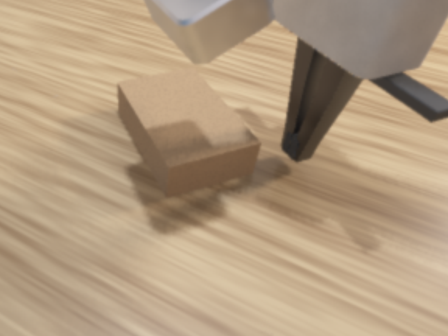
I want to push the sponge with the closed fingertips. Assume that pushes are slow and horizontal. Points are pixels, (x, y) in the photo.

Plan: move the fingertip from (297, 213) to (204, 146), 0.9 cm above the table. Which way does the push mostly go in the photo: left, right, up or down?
left

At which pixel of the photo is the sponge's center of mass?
(181, 125)

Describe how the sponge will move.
It slides along with almost no turn.
